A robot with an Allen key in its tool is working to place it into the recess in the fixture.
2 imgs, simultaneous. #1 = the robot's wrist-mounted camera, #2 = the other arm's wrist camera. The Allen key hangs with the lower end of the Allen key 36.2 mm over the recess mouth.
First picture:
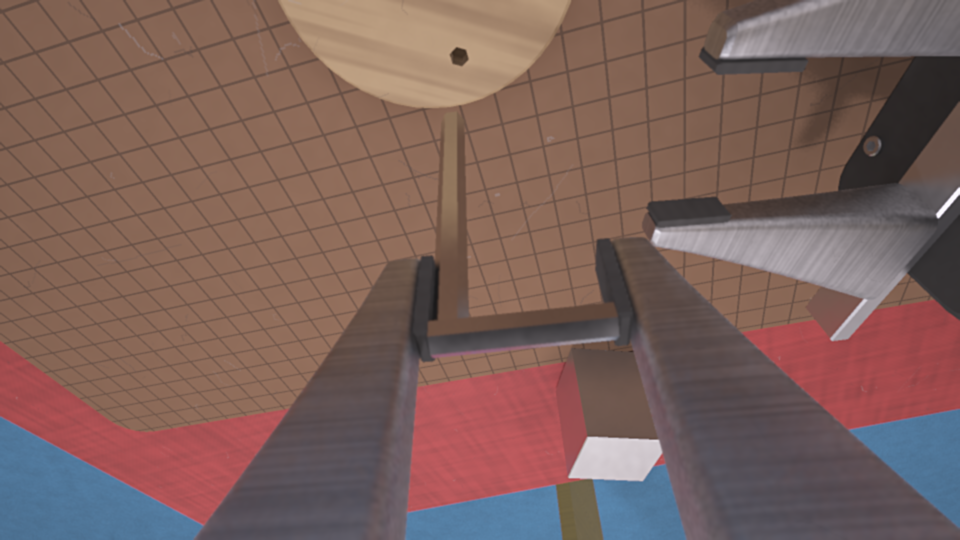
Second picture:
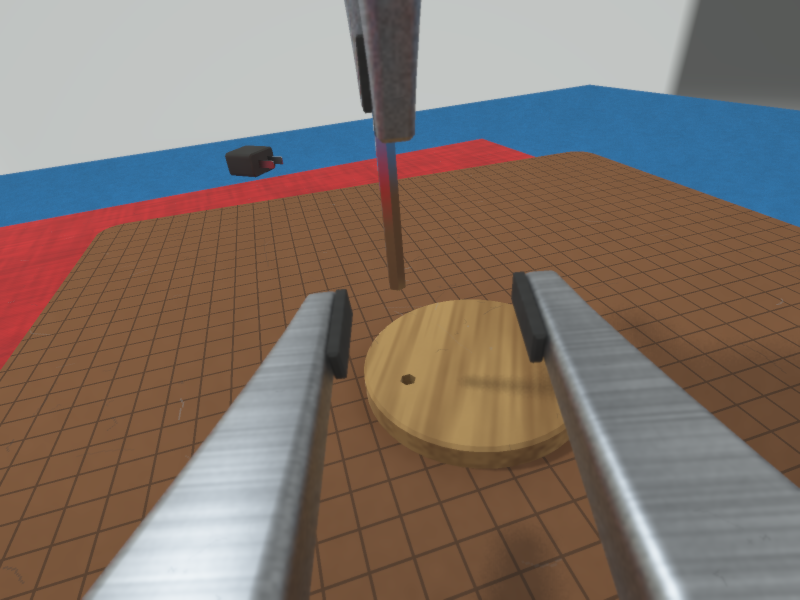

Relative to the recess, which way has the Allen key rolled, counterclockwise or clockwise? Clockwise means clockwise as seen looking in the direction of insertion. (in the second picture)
counterclockwise
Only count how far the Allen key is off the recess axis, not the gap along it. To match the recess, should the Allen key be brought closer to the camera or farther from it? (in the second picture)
Closer
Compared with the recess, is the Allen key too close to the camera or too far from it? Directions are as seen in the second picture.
Too far
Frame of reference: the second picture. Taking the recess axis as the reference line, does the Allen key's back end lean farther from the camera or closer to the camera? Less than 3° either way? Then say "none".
none
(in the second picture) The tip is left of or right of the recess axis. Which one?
left
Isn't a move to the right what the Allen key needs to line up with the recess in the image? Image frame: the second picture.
Yes
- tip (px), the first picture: (452, 120)
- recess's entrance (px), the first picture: (459, 56)
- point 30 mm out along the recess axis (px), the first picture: (457, 104)
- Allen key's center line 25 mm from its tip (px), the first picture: (452, 182)
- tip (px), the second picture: (397, 286)
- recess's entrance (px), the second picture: (408, 379)
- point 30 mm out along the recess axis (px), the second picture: (402, 305)
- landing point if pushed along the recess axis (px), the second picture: (404, 377)
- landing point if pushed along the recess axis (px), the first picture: (456, 60)
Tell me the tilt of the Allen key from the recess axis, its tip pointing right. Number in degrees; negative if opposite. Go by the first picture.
-1
